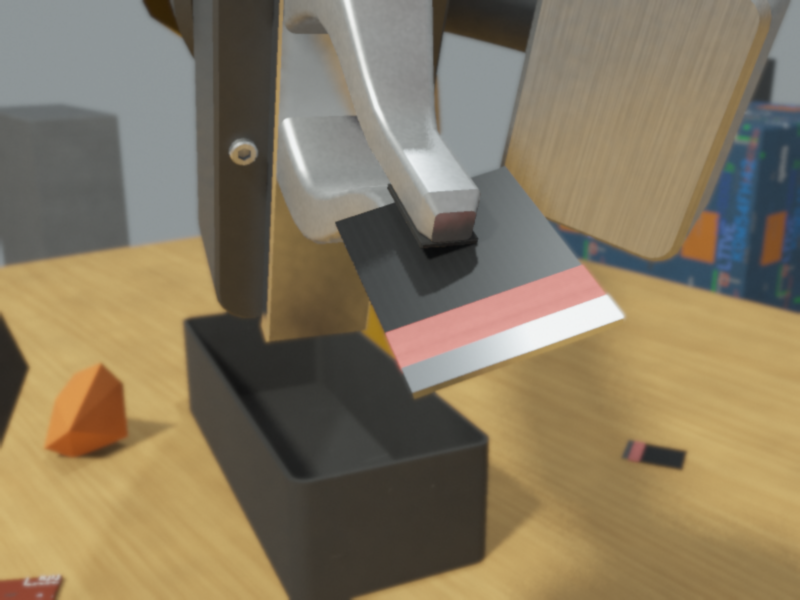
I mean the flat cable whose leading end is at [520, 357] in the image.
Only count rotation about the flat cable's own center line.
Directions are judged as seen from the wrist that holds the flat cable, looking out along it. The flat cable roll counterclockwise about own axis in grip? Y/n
no
